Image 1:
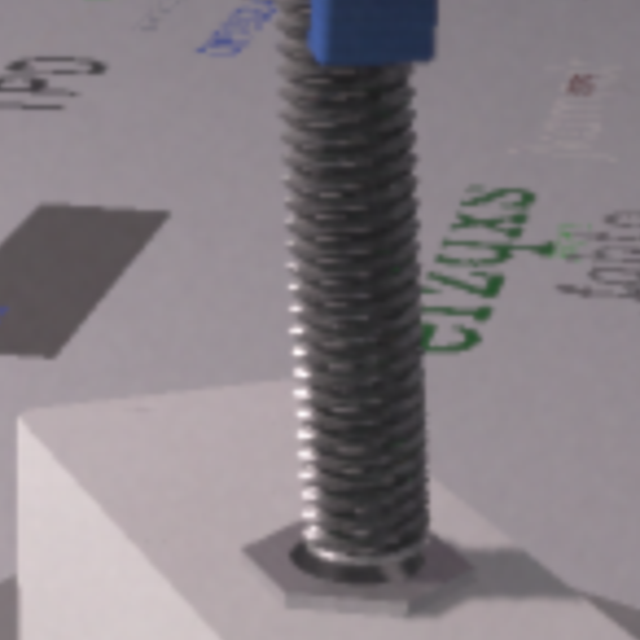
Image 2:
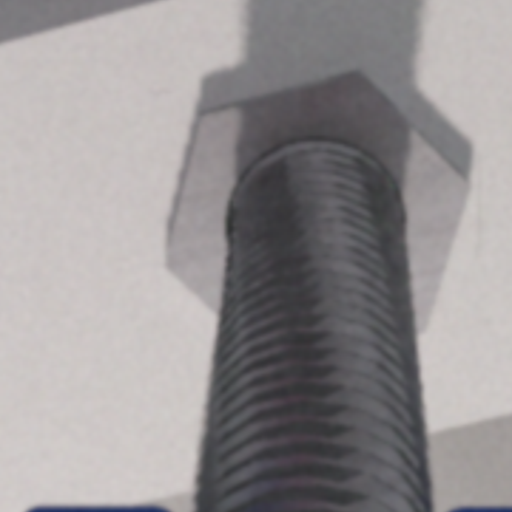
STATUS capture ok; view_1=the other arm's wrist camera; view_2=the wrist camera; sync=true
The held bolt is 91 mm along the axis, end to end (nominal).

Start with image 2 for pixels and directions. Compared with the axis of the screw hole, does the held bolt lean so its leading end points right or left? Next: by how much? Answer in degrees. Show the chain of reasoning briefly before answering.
Leading end at [317, 220]
30 mm back along its center line: [314, 366]
If it were straight, that would be at [318, 330]
The difference has a component of 3.8 px left
At about 13.4 px/mm, that's 3.8 / 13.4 = 0.3 mm
Its rear end leans asin(0.3 / 30) = 1° that way, so its leading end points right
=> Right, 1 degree
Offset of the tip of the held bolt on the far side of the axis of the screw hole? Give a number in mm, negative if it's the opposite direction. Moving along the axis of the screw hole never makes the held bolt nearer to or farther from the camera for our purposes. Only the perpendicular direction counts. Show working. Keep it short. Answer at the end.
Image 2: leading end at [317, 220], screw hole at [316, 227]
Image 1: leading end at [367, 542], screw hole at [356, 557]
Let g be the gap along the axis, d the offset away from image 2's camera, and s the offset to the right in image 2
s ≈ 0.1 mm
In image 2 it looks -0.6 mm out along the axis: 0.28 g + 0.96 d = -0.6
In image 1 it looks 1.9 mm out along the axis: 0.92 g - 0.08 d - 0.39 s = 1.9
Solving: g = 2.0 mm, d = -1.2 mm
=> -1.2
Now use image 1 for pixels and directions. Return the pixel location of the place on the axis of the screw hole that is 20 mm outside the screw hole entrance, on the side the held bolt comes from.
[365, 407]
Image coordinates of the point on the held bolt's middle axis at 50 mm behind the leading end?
[349, 150]
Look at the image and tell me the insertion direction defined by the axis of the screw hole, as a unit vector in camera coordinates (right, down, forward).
[0.02, 0.90, 0.44]
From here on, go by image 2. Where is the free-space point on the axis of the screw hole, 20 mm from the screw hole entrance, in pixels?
[316, 295]
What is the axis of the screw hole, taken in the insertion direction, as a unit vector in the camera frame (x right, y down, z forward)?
[0.01, -0.38, 0.92]
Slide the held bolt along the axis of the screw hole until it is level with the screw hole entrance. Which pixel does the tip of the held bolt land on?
[317, 214]
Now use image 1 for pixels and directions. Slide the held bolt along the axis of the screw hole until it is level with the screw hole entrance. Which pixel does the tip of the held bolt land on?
[366, 557]
